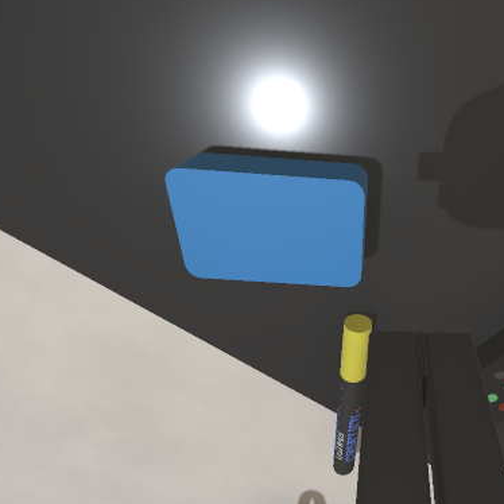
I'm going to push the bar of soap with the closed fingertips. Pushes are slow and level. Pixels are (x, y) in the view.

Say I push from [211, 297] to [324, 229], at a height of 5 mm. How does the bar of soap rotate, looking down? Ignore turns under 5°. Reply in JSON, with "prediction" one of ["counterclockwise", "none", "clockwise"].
{"prediction": "counterclockwise"}
